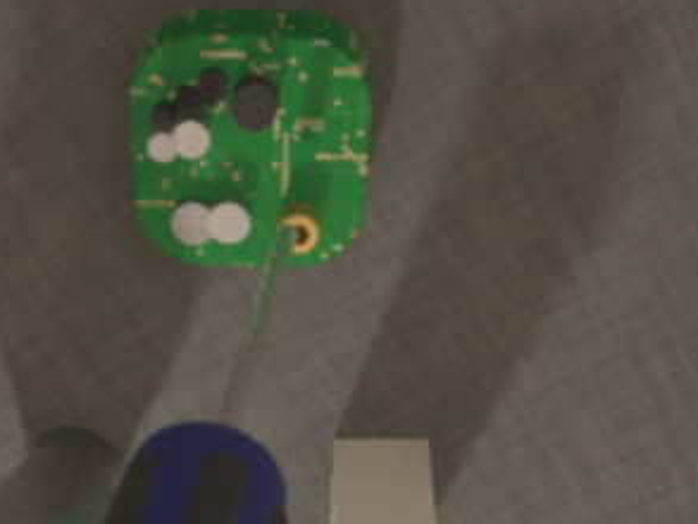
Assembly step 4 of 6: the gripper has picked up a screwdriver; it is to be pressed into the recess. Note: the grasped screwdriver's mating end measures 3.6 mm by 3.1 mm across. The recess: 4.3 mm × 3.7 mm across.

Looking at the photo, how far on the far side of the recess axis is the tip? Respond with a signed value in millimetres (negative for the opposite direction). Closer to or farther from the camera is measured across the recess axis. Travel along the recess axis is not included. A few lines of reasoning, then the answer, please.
Tip at (288, 232), recess at (298, 235)
Gap along the axis ≈ 3.5 mm
Pushed straight in, it lands at (288, 223)
Its miss has a component of 12.2 px nearer to the camera
Scale that way ≈ 5.48 px/mm
Offset = 12.2 / 5.48 = 2.2 mm
Answer: -2.2

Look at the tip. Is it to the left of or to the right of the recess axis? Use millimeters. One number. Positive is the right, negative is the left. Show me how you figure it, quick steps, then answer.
Tip at (288, 232), recess at (298, 235)
Gap along the axis ≈ 3.5 mm
Pushed straight in, it lands at (288, 223)
Its miss has a component of 10.0 px to the left
Scale that way ≈ 5.84 px/mm
Offset = 10.0 / 5.84 = 1.7 mm
Answer: -1.7

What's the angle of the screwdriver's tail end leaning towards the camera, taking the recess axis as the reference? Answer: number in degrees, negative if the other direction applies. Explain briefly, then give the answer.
If it were straight, the screwdriver would be seen about 27° from end-on
It's seen about 24° from end-on
Its tail end leans 27 - 24 = 3° nearer to the camera, so its tip points further from the camera
Answer: 3

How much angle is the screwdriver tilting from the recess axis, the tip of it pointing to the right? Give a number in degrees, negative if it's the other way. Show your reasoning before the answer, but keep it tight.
Tip at (288, 232)
50 mm back along its center line: (242, 377)
If it were straight, that would be at (279, 399)
The difference has a component of 38.0 px to the left
At about 7.07 px/mm, that's 38.0 / 7.07 = 5.4 mm
Its tail end leans asin(5.4 / 50) = 6° that way, so its tip points to the right
Answer: 6

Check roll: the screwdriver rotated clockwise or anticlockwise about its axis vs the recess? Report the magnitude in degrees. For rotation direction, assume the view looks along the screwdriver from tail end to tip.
Can't tell exactly from this view: somewhere between 8° clockwise and 22° anticlockwise. I'd look again from closer, or from another side.
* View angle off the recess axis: 27°
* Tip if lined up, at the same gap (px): (297, 245)
